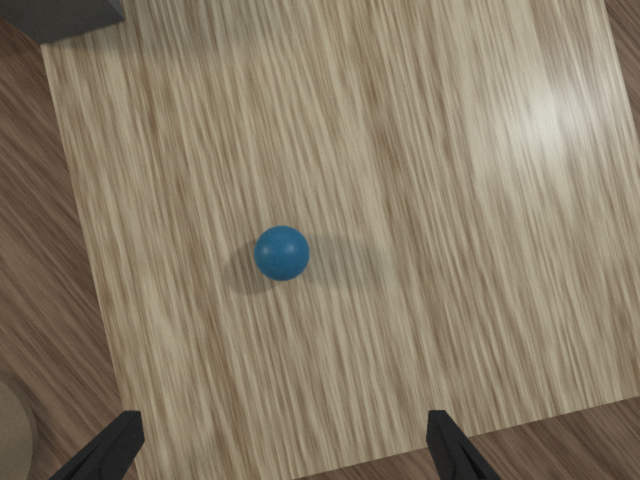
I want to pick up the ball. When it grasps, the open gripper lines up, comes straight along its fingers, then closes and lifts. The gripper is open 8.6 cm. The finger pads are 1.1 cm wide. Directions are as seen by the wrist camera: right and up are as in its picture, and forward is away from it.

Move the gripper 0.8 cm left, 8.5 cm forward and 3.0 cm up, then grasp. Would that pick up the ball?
No

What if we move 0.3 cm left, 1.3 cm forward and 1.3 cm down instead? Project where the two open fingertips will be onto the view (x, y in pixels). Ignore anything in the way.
(155, 441) and (406, 440)
